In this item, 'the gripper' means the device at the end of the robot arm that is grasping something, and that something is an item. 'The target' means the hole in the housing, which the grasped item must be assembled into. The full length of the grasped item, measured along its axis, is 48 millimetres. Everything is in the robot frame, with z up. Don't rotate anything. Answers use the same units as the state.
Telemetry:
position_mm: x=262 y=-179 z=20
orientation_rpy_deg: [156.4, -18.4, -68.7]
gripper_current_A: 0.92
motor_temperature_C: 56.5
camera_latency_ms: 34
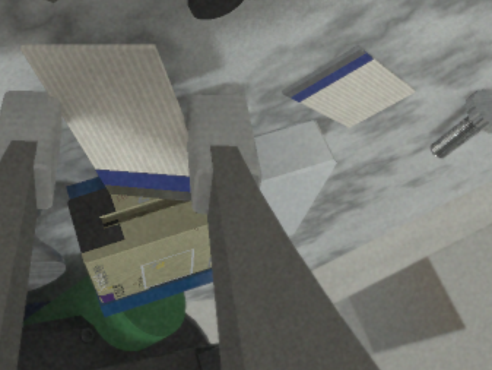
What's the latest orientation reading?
[156.4, -18.4, -68.7]
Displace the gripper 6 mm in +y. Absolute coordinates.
x=262 y=-173 z=20
